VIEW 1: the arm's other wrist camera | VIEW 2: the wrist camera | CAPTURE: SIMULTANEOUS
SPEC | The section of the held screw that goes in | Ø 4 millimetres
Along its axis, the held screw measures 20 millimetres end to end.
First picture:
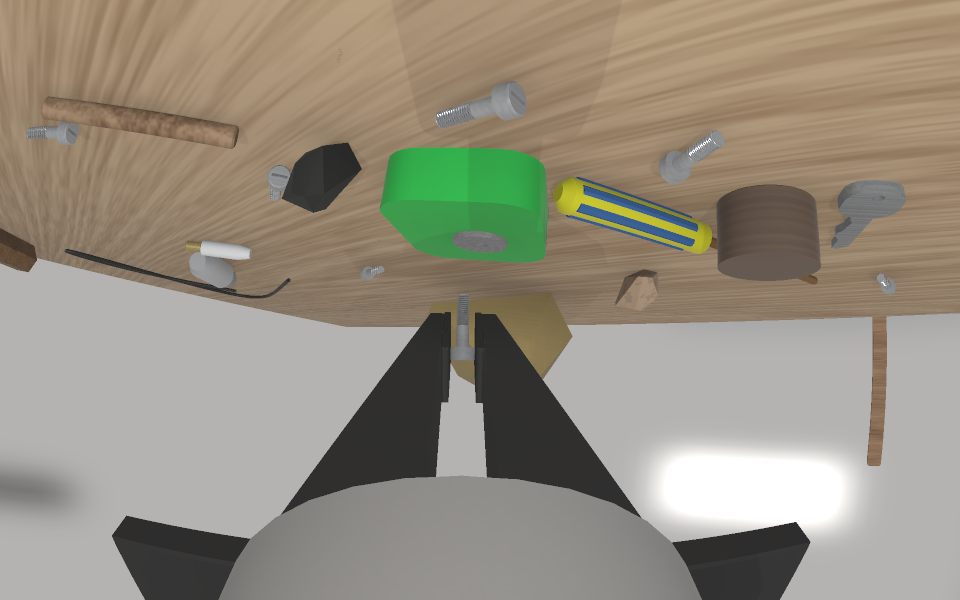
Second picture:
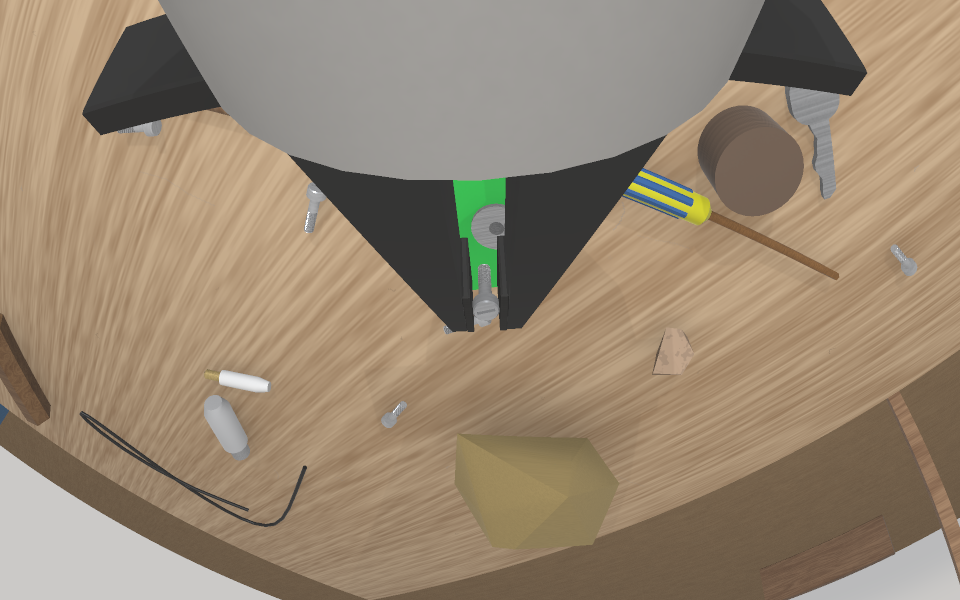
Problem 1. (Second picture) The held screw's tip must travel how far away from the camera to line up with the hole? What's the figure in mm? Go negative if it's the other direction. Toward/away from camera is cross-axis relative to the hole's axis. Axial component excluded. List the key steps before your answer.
The second picture: tip at (483, 268), hole at (496, 228)
The first picture: tip at (463, 295), hole at (479, 245)
Let g be the gap along the axis, d the offset away from the second picture's camera, and s the offset to the right in the second picture
s ≈ -2.8 mm
In the second picture it looks 12.7 mm out along the axis: 0.54 g + 0.84 d + 0.01 s = 12.7
In the first picture it looks 16.1 mm out along the axis: 0.96 g + 0.27 d + 0.03 s = 16.1
Solving: g = 15.4 mm, d = 5.3 mm
Final answer: -5.3

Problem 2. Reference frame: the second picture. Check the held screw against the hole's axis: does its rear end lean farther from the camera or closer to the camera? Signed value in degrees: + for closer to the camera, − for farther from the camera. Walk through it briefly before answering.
Tip at (483, 268)
20 mm back along its center line: (486, 311)
If it were straight, that would be at (479, 311)
The difference has a component of 0.8 px closer to the camera
At about 2.65 px/mm, that's 0.8 / 2.65 = 0.3 mm
Its rear end leans asin(0.3 / 20) = 1° that way, so its tip points farther from the camera
Final answer: 1

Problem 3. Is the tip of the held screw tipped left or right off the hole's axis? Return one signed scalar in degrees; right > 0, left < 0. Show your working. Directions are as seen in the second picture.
Tip at (483, 268)
20 mm back along its center line: (486, 311)
If it were straight, that would be at (479, 311)
The difference has a component of 6.7 px right
At about 3.56 px/mm, that's 6.7 / 3.56 = 1.9 mm
Its rear end leans asin(1.9 / 20) = 5° that way, so its tip points left
Final answer: -5
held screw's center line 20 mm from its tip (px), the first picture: (462, 359)
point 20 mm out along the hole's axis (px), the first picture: (472, 308)
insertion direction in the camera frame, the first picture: [0.10, -0.98, 0.17]
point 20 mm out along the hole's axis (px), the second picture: (493, 264)
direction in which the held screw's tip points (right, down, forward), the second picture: [-0.02, -0.64, 0.76]
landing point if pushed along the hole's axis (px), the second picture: (486, 241)
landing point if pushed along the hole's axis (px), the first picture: (468, 248)
